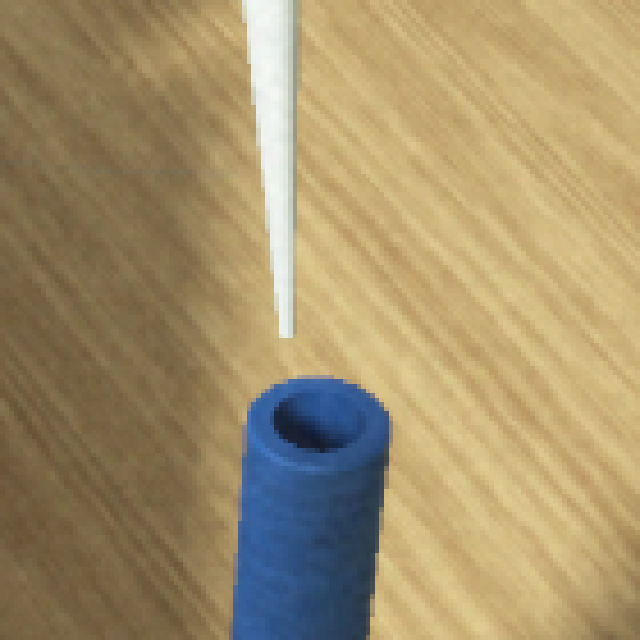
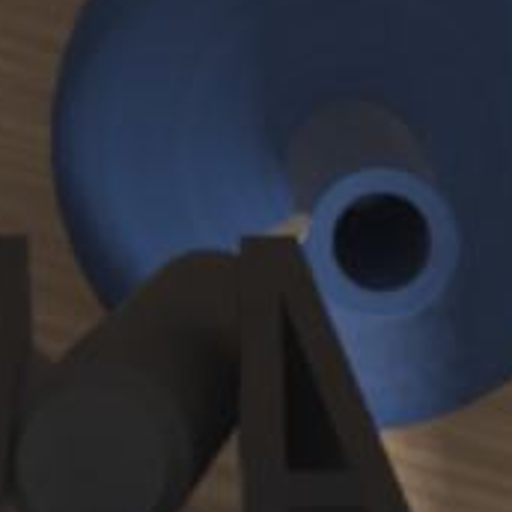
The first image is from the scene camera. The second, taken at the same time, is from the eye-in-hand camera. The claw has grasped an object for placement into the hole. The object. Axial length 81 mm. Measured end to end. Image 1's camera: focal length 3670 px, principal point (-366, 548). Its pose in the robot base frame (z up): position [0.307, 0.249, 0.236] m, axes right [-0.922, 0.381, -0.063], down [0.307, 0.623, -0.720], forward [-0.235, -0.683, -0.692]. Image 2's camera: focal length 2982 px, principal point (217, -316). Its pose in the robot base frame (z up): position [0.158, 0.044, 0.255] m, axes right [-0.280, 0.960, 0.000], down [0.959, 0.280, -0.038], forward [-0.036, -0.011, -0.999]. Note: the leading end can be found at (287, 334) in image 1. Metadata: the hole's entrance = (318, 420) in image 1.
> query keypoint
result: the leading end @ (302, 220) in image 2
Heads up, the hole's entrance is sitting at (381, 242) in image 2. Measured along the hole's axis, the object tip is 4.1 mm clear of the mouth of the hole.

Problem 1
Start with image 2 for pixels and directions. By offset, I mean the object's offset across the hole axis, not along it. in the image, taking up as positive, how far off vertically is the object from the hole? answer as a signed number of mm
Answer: +2 mm
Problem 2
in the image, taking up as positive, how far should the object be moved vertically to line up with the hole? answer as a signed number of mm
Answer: -2 mm
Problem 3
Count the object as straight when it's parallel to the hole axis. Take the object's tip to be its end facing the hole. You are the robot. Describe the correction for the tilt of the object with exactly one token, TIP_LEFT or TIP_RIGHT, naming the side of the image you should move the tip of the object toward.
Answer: TIP_LEFT
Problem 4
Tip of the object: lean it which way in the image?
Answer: Left
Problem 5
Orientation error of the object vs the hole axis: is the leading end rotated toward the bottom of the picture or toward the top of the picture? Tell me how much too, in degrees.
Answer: down, 1°
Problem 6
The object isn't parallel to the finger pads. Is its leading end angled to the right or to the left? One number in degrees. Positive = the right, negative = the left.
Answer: +8
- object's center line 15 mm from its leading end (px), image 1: (279, 174)
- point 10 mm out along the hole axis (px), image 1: (327, 324)
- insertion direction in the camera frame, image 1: [0.06, 0.72, 0.69]
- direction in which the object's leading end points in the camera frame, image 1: [0.14, 0.79, 0.60]
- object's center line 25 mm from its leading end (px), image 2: (257, 273)
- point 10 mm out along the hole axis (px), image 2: (389, 263)
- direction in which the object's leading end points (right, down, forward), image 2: [0.14, 0.05, 0.99]
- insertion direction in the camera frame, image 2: [0.00, 0.04, 1.00]
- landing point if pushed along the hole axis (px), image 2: (301, 212)
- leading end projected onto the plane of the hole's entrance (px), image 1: (284, 373)
